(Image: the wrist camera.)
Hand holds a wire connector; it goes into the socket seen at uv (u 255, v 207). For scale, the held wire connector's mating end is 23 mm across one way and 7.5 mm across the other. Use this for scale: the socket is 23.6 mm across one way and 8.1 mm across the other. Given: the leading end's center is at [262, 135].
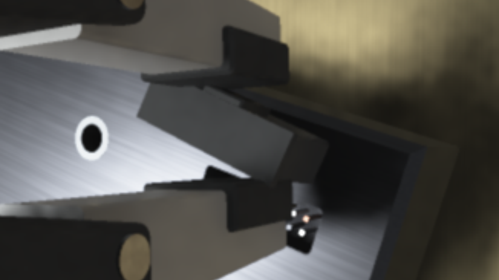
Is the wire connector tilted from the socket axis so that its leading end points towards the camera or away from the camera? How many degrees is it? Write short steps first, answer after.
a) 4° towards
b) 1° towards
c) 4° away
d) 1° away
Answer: If it were straight, the wire connector would be seen about 28° from end-on
It's seen about 24° from end-on
Its rear end leans 28 - 24 = 4° towards the camera, so its leading end points away from the camera
=> c

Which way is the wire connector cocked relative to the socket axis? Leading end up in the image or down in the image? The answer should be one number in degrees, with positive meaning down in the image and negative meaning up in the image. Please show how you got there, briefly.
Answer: Leading end at [262, 135]
10 mm back along its center line: [236, 130]
If it were straight, that would be at [232, 134]
The difference has a component of 3.9 px up in the image
At about 6.43 px/mm, that's 3.9 / 6.43 = 0.6 mm
Its rear end leans asin(0.6 / 10) = 3° that way, so its leading end points down in the image
=> 3

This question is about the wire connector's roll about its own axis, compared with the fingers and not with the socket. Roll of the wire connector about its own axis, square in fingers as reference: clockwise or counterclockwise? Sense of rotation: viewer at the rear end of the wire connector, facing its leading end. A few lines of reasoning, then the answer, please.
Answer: Across its leading end, its midline runs from [253, 155] to [271, 115]
Square in the fingers, that would run from [262, 157] to [262, 113]
So it's rolled about 26° clockwise
=> clockwise

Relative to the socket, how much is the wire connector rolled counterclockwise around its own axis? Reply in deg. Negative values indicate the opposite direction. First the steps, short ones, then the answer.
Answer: Across its leading end, its midline runs from [253, 155] to [271, 115]
Matched to the socket, that would run from [255, 156] to [269, 114]
So it's rolled about 6° clockwise
=> -6

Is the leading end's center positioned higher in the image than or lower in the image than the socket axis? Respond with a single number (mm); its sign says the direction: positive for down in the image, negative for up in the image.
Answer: -12.2

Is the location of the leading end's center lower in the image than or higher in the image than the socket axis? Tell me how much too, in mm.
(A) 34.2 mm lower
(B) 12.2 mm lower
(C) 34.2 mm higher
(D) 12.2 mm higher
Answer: D

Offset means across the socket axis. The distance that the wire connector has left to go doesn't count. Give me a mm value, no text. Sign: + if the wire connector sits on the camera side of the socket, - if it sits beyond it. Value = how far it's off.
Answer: 3.0

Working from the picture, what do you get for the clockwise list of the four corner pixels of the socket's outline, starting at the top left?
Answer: [206, 163], [323, 210], [309, 256], [195, 205]

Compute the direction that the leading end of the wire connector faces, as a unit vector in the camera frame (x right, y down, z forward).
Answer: [0.47, 0.08, 0.88]

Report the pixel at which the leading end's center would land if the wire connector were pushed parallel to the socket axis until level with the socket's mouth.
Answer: [266, 135]
